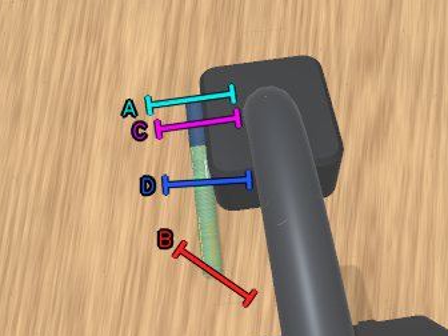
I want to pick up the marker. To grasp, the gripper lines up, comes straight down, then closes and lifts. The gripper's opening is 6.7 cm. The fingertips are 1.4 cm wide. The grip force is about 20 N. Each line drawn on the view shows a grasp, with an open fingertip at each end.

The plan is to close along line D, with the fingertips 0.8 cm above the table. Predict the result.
It's held firmly, and lifts cleanly.
